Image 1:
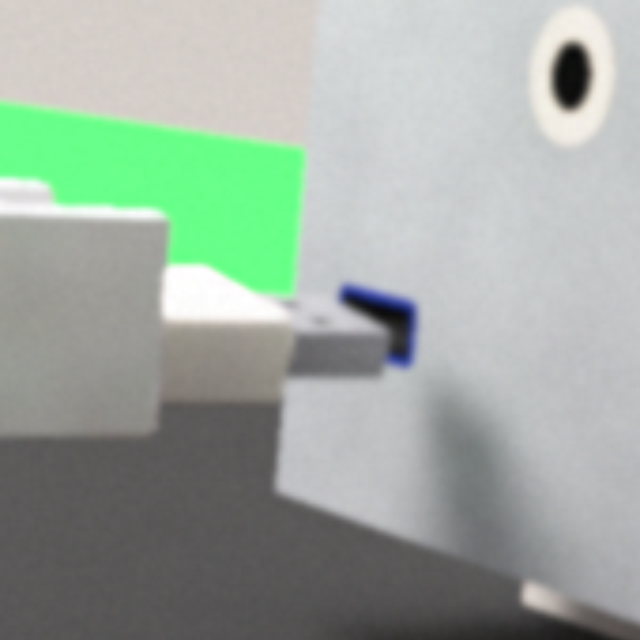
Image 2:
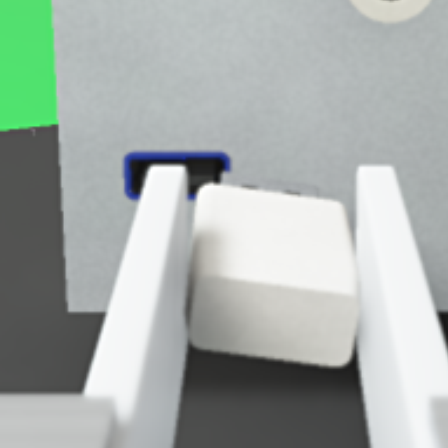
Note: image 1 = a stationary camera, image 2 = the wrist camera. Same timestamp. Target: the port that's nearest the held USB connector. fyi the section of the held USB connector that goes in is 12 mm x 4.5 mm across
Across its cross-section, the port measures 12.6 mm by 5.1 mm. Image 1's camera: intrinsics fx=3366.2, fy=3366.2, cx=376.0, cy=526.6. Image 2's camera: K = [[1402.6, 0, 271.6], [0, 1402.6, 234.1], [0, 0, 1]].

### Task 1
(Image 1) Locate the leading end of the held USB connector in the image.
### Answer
(353, 336)
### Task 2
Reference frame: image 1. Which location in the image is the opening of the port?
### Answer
(375, 325)
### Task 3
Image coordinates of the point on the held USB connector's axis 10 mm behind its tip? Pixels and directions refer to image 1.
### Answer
(262, 335)
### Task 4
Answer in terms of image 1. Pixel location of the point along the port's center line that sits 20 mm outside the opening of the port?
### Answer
(198, 323)
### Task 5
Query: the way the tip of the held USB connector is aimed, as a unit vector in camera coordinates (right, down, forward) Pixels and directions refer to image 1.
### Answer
[0.83, -0.03, 0.56]
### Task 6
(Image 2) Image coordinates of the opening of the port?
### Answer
(177, 176)
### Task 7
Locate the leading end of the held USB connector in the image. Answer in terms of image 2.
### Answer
(267, 194)
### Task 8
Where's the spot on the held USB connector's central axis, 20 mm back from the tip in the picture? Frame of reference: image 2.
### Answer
(270, 248)
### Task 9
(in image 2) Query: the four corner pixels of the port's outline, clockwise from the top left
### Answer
(129, 157), (224, 157), (225, 194), (130, 194)
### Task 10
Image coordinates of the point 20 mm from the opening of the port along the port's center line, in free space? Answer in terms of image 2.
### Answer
(167, 224)
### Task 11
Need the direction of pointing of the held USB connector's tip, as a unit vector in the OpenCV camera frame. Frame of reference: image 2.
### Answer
[-0.02, -0.33, 0.94]
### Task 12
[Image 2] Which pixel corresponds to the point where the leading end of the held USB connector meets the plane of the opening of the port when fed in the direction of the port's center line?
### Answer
(267, 171)
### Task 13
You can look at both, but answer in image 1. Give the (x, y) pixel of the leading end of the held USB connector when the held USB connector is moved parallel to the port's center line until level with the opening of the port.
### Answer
(445, 337)
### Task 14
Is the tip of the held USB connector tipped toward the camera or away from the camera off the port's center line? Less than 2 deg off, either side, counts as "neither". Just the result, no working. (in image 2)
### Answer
neither
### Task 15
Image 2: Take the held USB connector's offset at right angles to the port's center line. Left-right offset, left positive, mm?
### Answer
-11.8 mm
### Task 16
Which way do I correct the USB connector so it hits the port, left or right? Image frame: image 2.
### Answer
left
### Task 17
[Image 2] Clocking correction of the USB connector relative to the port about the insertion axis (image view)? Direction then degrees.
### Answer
CCW 8.6 deg
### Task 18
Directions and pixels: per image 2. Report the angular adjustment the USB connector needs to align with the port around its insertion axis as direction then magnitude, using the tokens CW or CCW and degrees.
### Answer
CCW 8.6
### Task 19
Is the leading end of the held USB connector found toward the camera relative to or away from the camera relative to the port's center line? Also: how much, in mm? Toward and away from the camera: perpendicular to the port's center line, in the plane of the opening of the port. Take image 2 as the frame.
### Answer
toward, 1.9 mm
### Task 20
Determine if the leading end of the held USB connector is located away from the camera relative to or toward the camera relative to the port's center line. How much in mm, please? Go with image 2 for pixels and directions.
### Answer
toward, 1.9 mm
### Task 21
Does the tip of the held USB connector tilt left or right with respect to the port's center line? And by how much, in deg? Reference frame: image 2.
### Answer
left, 0.7 deg
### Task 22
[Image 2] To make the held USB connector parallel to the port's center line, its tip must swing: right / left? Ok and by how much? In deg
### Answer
right, 0.7 deg
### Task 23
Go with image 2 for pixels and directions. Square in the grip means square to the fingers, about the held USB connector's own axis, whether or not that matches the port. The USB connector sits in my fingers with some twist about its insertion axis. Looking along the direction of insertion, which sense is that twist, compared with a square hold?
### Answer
Clockwise
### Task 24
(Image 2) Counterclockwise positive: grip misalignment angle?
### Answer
-8.6°
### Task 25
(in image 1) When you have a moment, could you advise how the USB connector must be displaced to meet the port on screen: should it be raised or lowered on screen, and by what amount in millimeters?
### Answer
Raised, 1.1 mm
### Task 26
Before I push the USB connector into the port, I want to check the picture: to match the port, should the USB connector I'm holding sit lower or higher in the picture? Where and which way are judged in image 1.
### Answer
higher
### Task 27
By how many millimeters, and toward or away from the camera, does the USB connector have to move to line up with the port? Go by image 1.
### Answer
11.9 mm away from the camera.
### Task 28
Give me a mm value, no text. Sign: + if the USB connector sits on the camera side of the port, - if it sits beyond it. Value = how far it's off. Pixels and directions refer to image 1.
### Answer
11.9
